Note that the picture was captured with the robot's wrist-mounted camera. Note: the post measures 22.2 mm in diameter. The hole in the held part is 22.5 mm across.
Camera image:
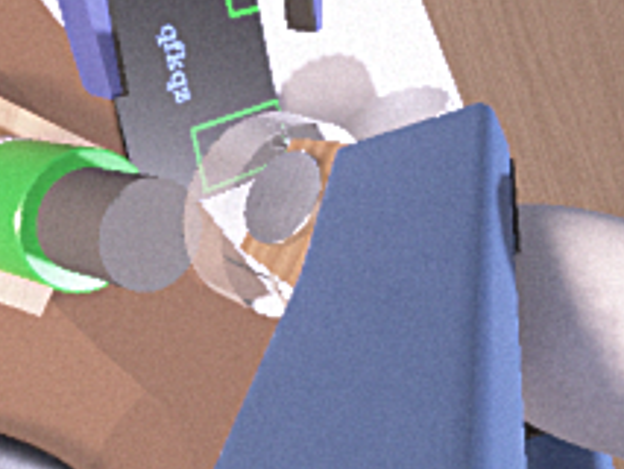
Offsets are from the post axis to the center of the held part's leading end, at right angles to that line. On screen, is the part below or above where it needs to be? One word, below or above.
above
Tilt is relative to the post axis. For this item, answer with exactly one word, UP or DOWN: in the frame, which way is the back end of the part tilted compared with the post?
DOWN
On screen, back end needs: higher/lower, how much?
Higher, 7°
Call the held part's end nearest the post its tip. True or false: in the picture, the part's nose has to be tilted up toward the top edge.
False
